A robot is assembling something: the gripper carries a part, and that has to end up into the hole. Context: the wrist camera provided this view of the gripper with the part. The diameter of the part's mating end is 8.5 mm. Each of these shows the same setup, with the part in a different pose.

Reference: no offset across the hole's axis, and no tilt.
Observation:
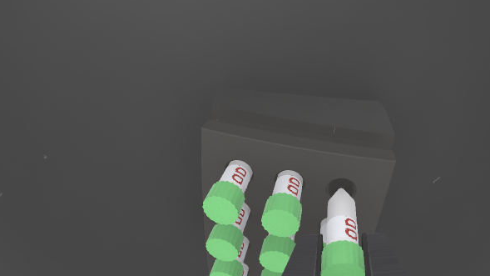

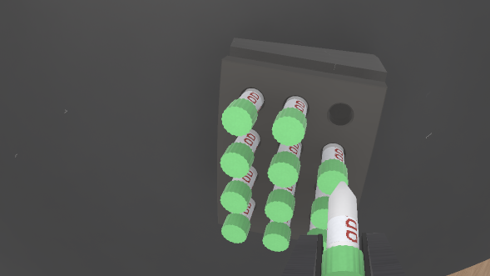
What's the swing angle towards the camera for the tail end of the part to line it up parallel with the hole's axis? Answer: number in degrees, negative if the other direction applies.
8

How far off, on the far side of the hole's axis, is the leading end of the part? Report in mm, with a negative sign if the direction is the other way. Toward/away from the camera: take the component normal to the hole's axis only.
13.6

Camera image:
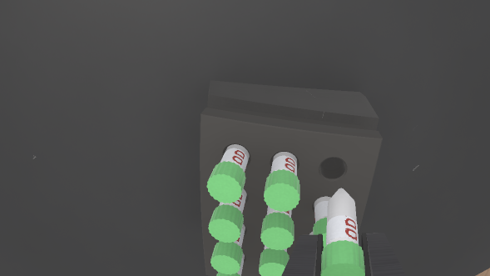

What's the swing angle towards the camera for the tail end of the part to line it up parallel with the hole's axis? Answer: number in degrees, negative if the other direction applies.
1

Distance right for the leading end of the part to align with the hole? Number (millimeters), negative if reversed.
-1.3

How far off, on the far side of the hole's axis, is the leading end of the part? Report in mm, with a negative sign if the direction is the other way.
2.5

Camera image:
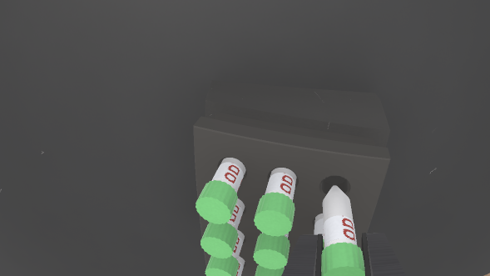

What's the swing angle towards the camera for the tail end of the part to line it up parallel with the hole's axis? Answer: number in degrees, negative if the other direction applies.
0

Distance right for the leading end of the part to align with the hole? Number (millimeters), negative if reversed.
0.0

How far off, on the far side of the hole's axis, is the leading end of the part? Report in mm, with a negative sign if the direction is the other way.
0.0
